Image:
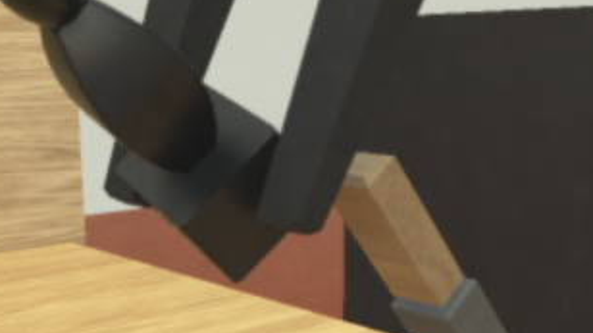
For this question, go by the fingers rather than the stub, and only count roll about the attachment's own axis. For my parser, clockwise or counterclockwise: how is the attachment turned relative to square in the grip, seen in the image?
clockwise

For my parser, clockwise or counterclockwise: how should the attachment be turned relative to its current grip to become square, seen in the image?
counterclockwise

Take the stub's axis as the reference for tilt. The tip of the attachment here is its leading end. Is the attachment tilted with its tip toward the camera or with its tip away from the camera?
It's tilted 8° with its tip away from the camera.

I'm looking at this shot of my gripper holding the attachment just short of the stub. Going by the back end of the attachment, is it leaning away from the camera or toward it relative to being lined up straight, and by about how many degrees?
Toward the camera, 8°

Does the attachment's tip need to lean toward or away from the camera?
It needs to lean toward the camera.

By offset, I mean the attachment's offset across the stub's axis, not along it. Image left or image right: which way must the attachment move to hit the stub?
Image right

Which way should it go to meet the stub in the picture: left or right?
Right

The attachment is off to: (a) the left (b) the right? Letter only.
a

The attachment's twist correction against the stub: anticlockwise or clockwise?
The twist correction is anticlockwise.

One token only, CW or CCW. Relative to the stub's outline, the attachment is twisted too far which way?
CW

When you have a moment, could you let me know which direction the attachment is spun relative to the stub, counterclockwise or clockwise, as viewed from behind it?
Clockwise

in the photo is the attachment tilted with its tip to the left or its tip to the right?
right
